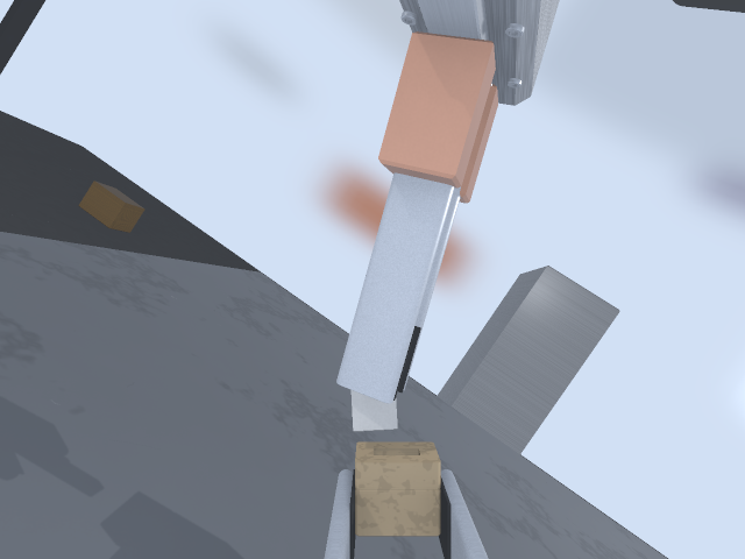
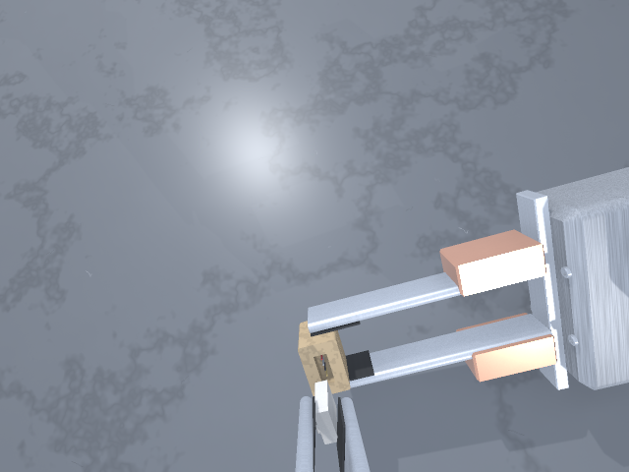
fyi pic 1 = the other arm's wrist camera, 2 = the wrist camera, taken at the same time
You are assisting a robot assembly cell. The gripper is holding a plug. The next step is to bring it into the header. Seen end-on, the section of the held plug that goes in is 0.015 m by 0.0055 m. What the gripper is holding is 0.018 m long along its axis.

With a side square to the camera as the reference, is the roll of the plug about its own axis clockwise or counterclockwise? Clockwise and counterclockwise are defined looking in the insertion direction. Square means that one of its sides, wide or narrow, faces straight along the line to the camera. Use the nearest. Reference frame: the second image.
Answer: Counterclockwise
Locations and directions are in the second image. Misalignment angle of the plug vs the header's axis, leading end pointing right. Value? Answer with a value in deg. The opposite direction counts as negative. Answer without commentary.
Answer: 1
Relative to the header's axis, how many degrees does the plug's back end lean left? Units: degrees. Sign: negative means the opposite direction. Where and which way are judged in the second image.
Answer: 1
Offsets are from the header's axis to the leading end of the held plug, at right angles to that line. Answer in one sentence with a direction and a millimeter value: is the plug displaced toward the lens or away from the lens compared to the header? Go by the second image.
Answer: It is displaced 7.3 mm away from the lens.
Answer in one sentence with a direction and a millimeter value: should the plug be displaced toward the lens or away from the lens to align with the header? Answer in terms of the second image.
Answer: It should be displaced 7.3 mm toward the lens.
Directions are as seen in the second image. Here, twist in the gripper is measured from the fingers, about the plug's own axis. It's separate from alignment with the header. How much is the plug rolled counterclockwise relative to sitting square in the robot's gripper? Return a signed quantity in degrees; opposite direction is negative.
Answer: 18
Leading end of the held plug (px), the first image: (375,428)
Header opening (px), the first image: (396,451)
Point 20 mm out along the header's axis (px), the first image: (396,392)
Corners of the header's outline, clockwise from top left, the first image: (373,448), (418,448), (420,455), (373,455)
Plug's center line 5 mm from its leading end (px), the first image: (374,413)
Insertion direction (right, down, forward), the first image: [0.00, 1.00, 0.01]
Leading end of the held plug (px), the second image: (325,394)
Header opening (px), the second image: (324,369)
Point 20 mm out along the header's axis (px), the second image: (326,400)
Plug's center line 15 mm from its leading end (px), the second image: (326,421)
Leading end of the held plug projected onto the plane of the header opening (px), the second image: (325,383)
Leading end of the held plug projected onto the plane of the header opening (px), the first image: (375,449)
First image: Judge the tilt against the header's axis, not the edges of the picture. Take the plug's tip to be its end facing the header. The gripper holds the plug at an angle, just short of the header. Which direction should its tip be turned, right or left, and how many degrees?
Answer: Left, 3 degrees
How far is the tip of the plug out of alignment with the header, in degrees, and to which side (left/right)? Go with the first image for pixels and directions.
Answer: 3 degrees, right
